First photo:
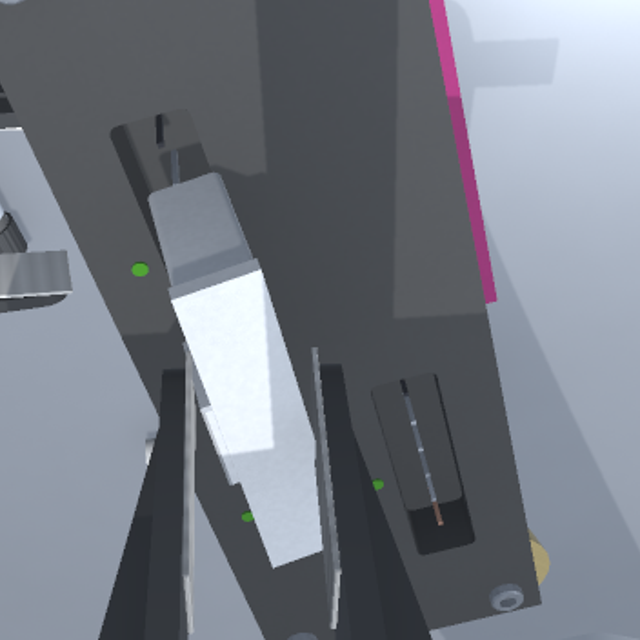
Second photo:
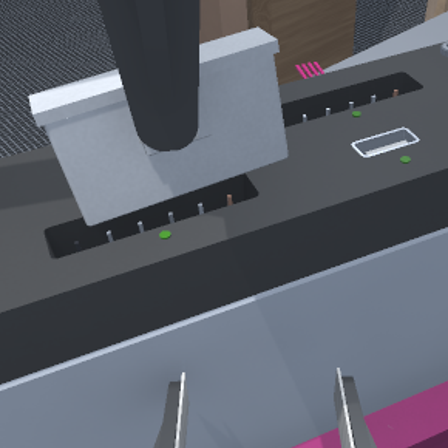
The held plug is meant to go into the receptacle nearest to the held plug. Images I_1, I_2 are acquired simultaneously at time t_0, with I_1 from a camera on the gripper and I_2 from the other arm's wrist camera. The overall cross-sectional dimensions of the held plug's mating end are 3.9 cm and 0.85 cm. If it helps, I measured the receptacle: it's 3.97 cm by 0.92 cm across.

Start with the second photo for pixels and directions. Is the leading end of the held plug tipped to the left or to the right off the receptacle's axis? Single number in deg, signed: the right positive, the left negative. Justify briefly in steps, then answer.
Leading end at (186, 182)
10 mm back along its center line: (172, 132)
If it were straight, that would be at (177, 135)
The difference has a component of 5.0 px to the left
At about 5.75 px/mm, that's 5.0 / 5.75 = 0.9 mm
Its rear end leans asin(0.9 / 10) = 5° that way, so its leading end points to the right
Answer: 5
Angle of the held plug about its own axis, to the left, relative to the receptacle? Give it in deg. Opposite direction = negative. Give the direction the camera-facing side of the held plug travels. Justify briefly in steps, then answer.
Across its leading end, its midline runs from (84, 216) to (281, 149)
Matched to the receptacle, that would run from (84, 217) to (280, 148)
So it's rolled about 1° to the left
Answer: 1
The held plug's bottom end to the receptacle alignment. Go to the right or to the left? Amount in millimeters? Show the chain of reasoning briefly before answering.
Leading end at (186, 182), receptacle at (153, 212)
Gap along the axis ≈ 3.6 mm
Pushed straight in, it lands at (188, 197)
Its miss has a component of 37.3 px to the right
Scale that way ≈ 5.34 px/mm
Offset = 37.3 / 5.34 = 7.0 mm
Answer: 7.0 mm left
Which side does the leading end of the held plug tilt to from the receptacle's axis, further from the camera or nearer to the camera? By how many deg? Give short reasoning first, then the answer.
Leading end at (186, 182)
10 mm back along its center line: (172, 132)
If it were straight, that would be at (177, 135)
The difference has a component of 4.0 px further from the camera
At about 3.11 px/mm, that's 4.0 / 3.11 = 1.3 mm
Its rear end leans asin(1.3 / 10) = 7° that way, so its leading end points nearer to the camera
Answer: 7° nearer
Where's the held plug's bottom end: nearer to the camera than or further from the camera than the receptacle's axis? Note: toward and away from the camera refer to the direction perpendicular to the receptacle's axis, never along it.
Further
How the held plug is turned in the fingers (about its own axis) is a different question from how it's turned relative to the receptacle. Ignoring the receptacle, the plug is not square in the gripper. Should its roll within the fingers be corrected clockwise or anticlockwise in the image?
Clockwise
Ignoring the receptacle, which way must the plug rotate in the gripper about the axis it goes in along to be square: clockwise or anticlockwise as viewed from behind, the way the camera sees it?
clockwise
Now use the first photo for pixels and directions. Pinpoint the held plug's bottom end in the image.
(227, 312)
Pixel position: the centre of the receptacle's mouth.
(199, 251)
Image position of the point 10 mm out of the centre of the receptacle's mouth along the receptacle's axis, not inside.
(204, 307)
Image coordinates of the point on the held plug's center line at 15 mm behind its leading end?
(254, 392)
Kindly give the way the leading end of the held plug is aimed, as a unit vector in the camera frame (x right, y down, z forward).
[-0.21, -0.50, 0.84]
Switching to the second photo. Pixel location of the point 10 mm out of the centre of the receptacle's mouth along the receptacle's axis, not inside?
(143, 167)
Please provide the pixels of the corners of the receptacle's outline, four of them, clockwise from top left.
(42, 229), (242, 170), (261, 195), (51, 260)
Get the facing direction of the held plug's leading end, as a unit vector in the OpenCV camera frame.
[0.16, 0.74, 0.65]
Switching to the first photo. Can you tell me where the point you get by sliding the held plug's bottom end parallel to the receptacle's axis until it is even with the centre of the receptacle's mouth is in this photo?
(225, 292)
